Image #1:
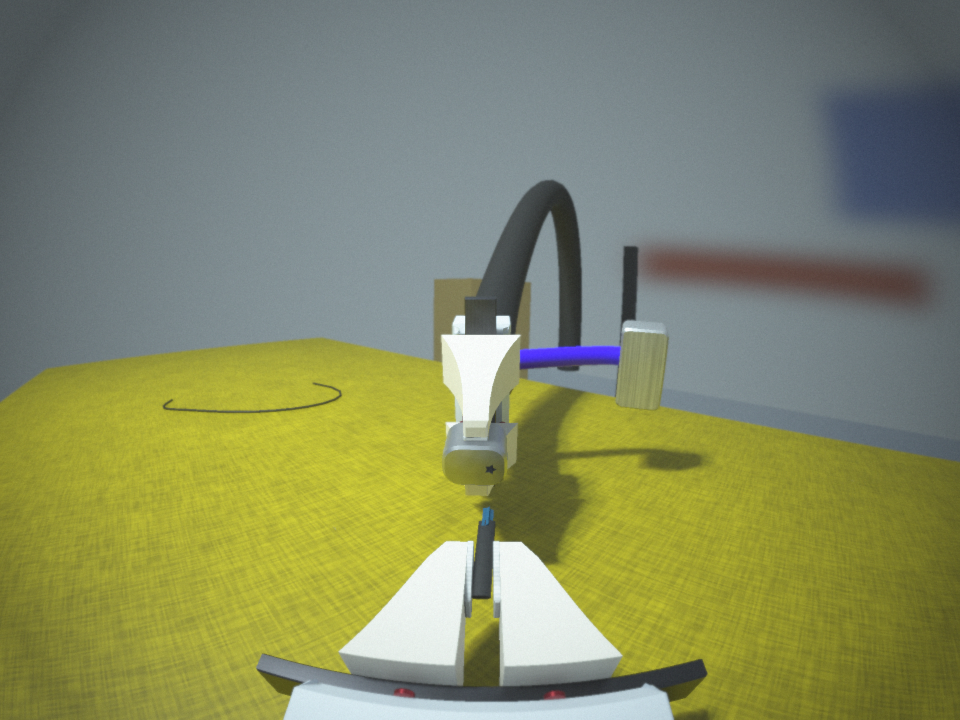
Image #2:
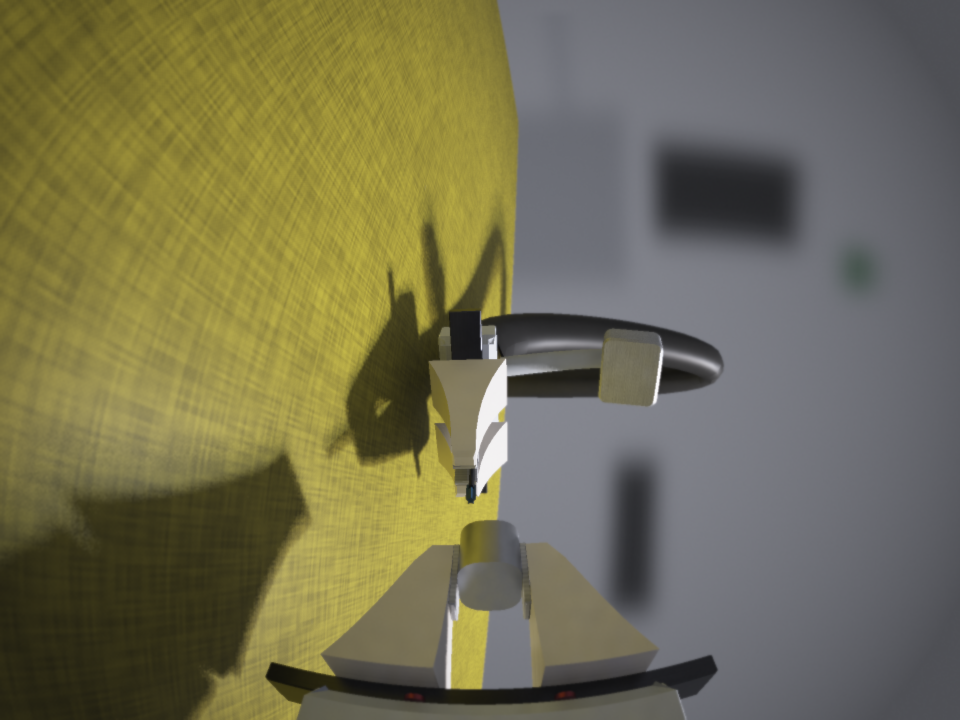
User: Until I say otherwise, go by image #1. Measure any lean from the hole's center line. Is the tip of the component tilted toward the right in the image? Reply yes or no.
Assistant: yes

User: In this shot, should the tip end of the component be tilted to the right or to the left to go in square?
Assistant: It should be tilted to the left.

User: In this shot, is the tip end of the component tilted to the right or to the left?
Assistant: It's tilted to the right.

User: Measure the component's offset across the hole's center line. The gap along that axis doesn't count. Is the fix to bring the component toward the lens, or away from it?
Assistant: Toward the lens, 6 mm.
